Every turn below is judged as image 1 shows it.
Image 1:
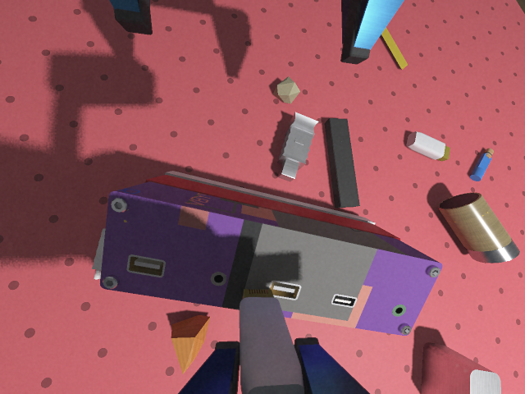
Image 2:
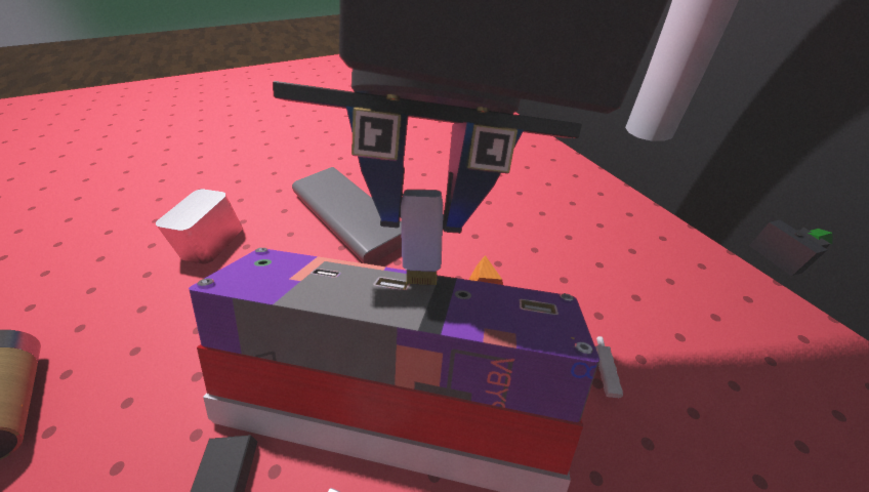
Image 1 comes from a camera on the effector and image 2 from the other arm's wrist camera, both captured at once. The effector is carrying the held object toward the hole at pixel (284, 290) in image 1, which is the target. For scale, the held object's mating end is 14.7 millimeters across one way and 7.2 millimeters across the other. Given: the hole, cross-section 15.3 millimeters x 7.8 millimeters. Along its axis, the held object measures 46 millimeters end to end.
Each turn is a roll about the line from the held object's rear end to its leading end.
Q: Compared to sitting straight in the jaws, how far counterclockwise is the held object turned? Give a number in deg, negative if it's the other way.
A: -8
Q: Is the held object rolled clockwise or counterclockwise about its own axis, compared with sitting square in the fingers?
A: clockwise
